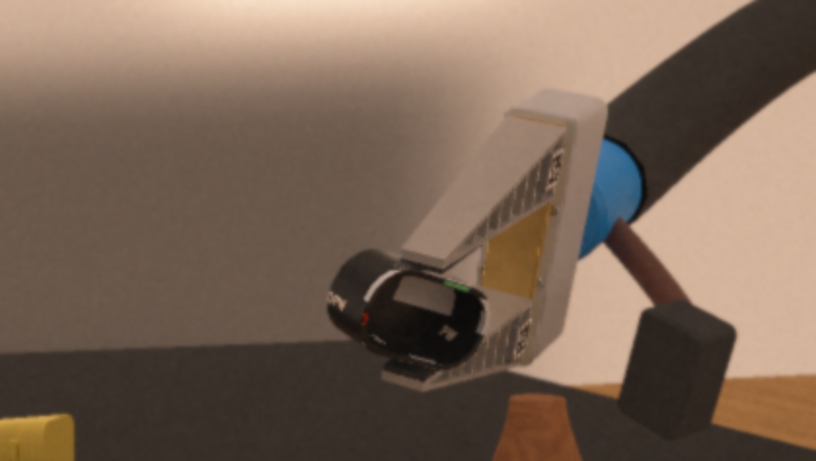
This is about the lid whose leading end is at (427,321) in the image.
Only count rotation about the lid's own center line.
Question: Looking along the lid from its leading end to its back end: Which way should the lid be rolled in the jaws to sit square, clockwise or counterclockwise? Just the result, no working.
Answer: Counterclockwise
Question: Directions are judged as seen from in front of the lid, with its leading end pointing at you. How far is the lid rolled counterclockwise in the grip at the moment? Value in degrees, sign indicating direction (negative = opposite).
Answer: -20
